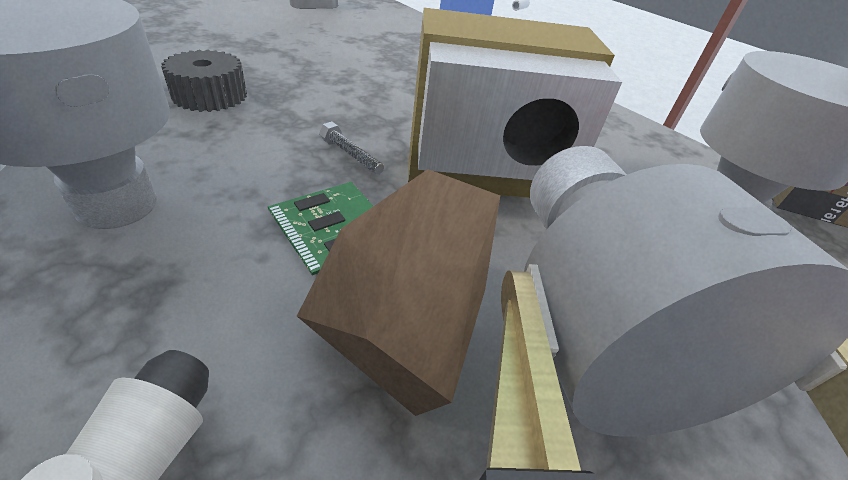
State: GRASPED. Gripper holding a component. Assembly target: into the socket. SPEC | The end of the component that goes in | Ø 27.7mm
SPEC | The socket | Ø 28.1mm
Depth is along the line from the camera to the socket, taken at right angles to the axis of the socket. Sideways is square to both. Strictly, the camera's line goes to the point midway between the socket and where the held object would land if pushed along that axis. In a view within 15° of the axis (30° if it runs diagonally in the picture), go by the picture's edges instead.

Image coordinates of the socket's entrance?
x=540, y=134
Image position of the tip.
x=569, y=182
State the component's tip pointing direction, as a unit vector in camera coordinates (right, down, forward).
[-0.15, -0.64, 0.76]
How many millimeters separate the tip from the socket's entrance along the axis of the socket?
30 mm
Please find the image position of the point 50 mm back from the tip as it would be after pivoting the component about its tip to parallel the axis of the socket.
x=623, y=305
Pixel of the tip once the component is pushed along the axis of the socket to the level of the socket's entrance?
x=549, y=136
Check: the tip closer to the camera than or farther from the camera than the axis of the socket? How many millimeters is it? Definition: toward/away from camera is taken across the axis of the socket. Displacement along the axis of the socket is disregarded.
Farther, 3 mm
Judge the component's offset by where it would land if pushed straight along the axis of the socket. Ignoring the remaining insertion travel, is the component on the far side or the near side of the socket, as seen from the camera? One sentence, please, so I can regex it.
It is on the far side.
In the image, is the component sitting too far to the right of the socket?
Yes
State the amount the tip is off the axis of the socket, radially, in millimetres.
4 mm
